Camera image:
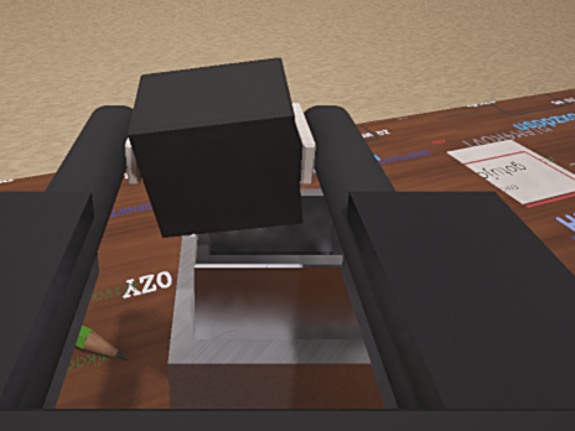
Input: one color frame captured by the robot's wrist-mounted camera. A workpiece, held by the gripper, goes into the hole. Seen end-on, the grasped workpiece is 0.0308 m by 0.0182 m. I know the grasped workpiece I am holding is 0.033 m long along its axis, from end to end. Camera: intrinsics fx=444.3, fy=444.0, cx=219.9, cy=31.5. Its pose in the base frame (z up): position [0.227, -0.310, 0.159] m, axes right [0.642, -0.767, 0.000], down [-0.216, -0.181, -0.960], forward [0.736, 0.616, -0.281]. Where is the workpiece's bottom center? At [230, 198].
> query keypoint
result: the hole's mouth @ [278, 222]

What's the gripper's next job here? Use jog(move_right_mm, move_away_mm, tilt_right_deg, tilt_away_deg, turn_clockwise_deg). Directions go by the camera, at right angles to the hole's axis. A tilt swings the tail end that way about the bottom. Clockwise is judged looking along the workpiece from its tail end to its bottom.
jog(11.5, 1.4, 7, 16, 0)

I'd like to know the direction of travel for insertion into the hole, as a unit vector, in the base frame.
[0.00, 0.00, -1.00]

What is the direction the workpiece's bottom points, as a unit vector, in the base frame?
[0.29, 0.06, -0.96]

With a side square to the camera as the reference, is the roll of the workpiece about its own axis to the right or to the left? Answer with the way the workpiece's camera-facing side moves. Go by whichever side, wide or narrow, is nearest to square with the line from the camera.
Left

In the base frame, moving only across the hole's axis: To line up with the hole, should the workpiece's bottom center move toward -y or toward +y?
-y

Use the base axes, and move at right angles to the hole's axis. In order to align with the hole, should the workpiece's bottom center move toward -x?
No

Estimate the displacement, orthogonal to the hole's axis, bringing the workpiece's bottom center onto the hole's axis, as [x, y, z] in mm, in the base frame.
[7.6, -8.7, 0.0]
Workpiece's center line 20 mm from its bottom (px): [218, 137]
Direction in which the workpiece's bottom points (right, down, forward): [0.14, 0.84, 0.52]
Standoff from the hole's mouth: 7.0 mm
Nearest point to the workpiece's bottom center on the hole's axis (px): [279, 197]
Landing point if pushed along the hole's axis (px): [230, 223]
